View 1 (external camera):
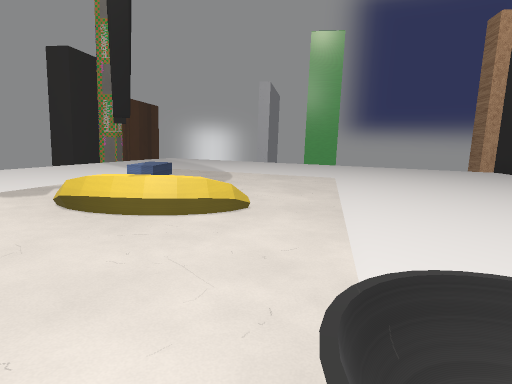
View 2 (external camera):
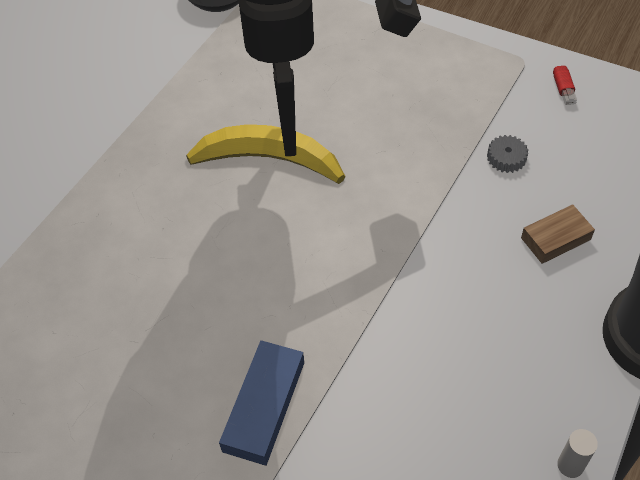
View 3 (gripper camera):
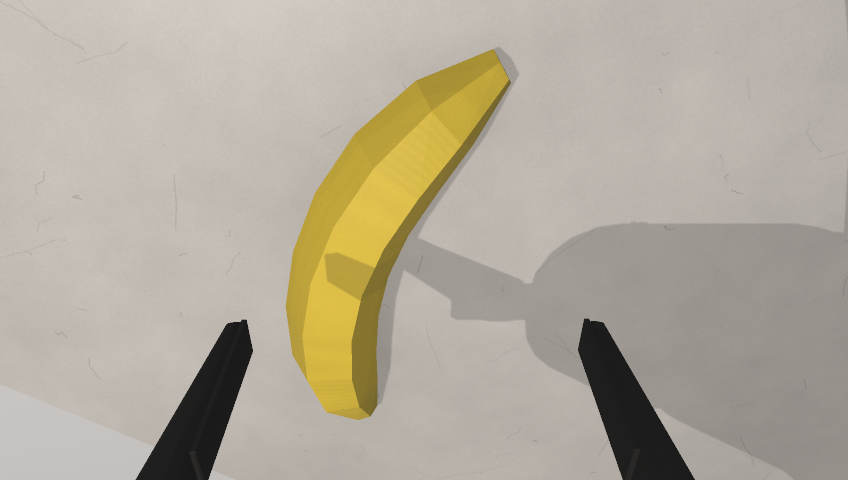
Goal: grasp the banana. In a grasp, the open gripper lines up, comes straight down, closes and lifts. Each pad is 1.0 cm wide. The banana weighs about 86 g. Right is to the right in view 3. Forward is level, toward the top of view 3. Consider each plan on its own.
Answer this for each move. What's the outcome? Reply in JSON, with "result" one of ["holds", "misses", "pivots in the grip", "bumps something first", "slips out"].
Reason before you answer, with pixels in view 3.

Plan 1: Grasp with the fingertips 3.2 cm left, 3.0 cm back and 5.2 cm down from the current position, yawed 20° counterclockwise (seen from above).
Open fingertips: [223, 330] and [435, 267]
Their height above the table: 1.8 cm
Way in: clear.
The fingers overlap it by 1.1 cm from their tips.
They meet a corner or a slope.
That's too steep for friction to hold.
Answer: {"result": "slips out"}

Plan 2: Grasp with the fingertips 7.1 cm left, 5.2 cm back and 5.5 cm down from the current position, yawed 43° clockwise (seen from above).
Open fingertips: [126, 282] and [313, 393]
Their height above the table: 1.5 cm
Way in: a finger hits the banana at [324, 408].
Answer: {"result": "bumps something first"}
